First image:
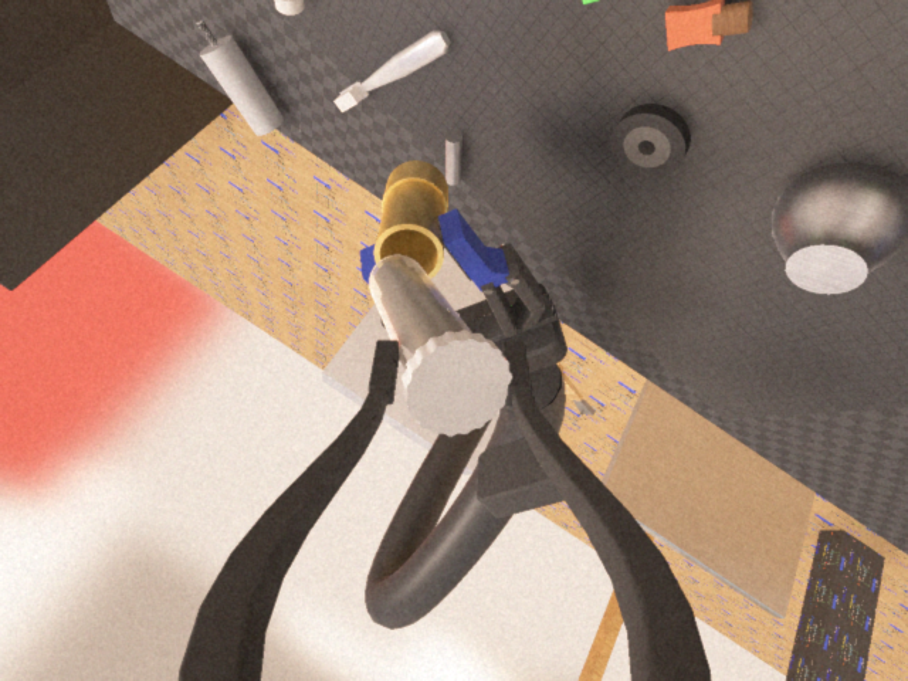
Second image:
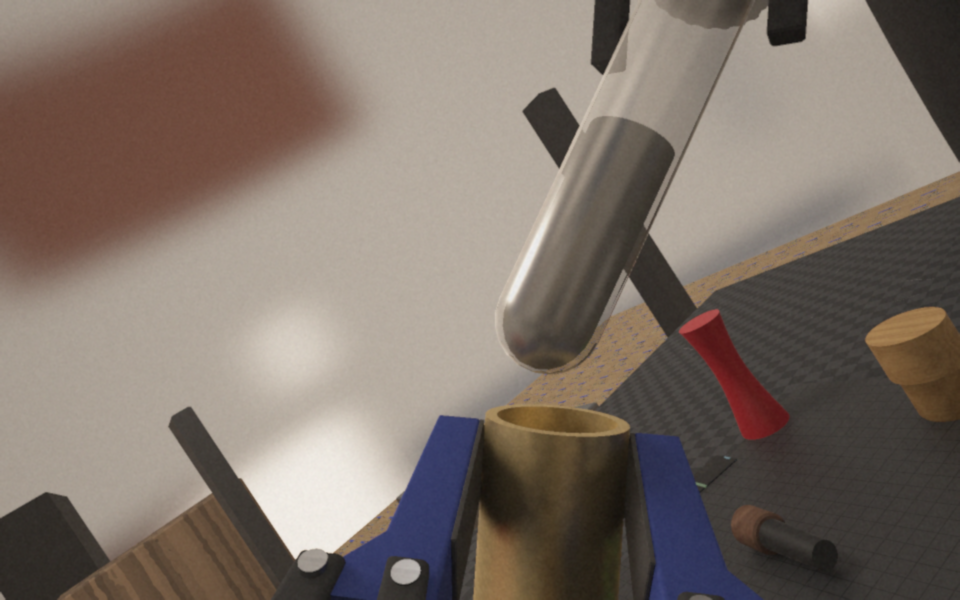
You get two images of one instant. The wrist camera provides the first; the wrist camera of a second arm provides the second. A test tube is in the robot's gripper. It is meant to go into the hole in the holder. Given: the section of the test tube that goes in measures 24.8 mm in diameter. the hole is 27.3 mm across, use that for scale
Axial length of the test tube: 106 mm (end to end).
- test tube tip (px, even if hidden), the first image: (393, 275)
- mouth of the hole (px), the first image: (408, 255)
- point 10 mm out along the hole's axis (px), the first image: (407, 267)
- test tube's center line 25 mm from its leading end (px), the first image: (403, 293)
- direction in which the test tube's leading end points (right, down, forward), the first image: [-0.29, -0.41, 0.87]
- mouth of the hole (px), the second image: (556, 418)
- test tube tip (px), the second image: (526, 368)
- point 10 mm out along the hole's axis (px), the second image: (559, 374)
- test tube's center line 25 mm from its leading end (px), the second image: (571, 269)
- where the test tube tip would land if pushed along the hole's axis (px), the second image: (523, 415)
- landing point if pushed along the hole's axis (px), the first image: (395, 262)
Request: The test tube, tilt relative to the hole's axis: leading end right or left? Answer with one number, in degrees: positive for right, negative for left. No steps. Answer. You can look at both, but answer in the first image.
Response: -13
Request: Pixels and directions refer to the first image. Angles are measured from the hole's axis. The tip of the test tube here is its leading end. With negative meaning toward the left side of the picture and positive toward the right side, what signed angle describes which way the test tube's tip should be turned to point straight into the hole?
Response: +13°
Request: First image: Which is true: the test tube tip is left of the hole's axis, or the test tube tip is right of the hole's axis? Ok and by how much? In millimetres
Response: 6 mm left
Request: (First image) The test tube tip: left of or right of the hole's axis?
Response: left
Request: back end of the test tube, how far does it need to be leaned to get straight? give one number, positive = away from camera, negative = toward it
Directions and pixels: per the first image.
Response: +17°
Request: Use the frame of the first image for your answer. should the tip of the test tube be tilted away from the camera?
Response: no
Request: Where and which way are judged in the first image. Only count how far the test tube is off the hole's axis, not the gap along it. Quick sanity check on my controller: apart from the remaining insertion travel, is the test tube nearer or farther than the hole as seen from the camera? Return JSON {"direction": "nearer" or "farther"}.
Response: {"direction": "farther"}
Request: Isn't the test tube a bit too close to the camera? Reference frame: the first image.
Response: No
